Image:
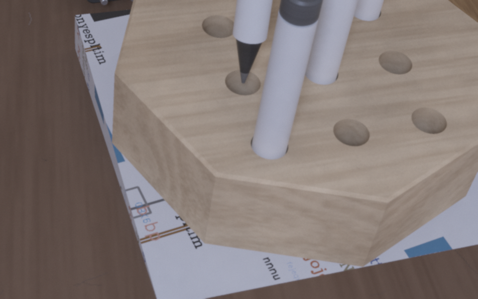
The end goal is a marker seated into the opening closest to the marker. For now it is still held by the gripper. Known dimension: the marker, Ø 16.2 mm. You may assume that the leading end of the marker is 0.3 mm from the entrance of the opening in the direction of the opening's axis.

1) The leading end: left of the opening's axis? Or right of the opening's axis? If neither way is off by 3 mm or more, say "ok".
ok
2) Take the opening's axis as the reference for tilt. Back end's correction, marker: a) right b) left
a
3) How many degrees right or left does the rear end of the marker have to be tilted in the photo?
2° right.
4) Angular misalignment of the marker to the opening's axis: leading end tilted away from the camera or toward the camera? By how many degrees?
Toward, 10 degrees
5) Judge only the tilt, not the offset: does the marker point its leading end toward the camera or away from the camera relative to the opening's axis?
Toward
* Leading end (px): (243, 82)
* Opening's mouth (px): (242, 82)
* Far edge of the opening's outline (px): (245, 70)
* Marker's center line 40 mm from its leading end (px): (253, 10)
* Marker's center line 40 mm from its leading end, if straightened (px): (254, 20)
